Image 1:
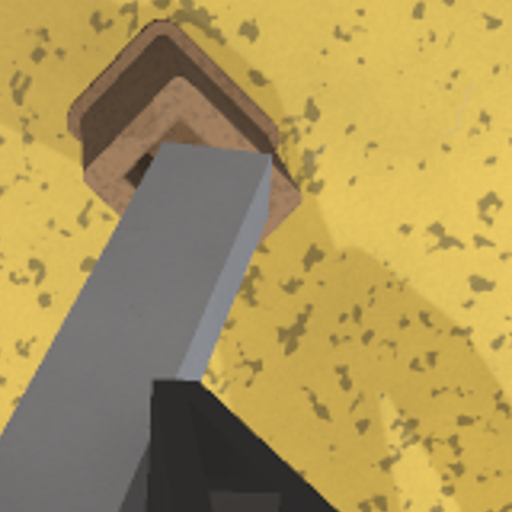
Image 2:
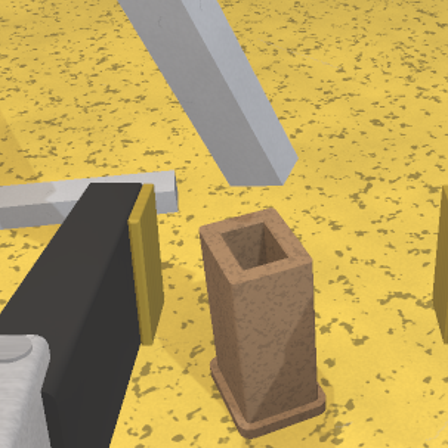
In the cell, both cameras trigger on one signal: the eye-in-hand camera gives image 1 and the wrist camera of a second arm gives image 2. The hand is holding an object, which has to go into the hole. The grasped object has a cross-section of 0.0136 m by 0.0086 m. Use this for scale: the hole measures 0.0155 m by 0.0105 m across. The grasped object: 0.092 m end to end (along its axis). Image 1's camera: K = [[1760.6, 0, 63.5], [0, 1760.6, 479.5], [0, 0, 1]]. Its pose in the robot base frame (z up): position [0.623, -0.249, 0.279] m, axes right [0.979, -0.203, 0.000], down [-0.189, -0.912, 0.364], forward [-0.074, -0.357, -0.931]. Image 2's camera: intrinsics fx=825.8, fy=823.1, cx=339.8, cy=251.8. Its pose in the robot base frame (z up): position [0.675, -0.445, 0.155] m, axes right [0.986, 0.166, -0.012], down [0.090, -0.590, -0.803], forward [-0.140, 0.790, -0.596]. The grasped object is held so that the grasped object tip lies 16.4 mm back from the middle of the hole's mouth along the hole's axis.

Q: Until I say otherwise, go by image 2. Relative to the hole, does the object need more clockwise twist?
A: Yes.

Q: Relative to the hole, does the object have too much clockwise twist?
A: No.

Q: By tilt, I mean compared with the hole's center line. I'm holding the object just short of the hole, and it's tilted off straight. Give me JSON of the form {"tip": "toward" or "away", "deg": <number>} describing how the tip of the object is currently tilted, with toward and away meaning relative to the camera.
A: {"tip": "away", "deg": 5}

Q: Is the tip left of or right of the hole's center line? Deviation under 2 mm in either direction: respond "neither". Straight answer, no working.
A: Right

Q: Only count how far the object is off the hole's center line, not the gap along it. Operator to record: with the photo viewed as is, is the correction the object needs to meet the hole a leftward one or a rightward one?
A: Leftward

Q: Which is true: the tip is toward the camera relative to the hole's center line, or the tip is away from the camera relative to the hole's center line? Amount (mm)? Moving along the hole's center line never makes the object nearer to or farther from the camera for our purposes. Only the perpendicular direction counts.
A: Away, 3.2 mm

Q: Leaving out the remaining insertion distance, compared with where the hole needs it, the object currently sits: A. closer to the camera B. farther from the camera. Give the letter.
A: B
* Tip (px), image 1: (215, 179)
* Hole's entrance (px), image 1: (192, 188)
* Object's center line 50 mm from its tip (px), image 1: (115, 390)
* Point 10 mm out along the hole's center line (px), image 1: (198, 204)
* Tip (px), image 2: (264, 172)
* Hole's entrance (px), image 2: (254, 243)
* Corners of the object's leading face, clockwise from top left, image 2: (246, 160), (298, 158), (283, 185), (230, 186)
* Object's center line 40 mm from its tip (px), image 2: (174, 13)
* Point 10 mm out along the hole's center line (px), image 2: (250, 206)
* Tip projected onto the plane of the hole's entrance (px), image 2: (269, 234)
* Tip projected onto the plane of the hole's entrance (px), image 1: (205, 154)

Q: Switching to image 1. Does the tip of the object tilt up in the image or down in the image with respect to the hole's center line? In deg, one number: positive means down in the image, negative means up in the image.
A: -14

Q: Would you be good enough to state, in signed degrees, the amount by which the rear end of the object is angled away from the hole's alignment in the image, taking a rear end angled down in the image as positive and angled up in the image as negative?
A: +14°
